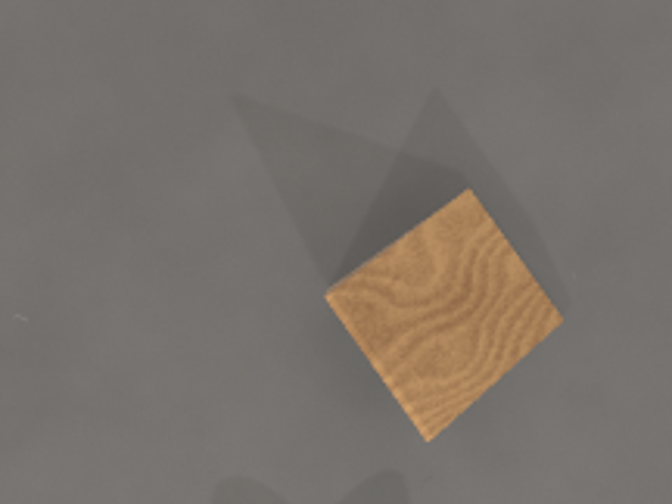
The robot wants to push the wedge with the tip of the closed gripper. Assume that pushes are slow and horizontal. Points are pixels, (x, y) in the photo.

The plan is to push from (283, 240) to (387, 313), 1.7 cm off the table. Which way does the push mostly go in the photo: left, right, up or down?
right

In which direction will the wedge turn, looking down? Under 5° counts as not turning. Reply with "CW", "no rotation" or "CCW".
CCW
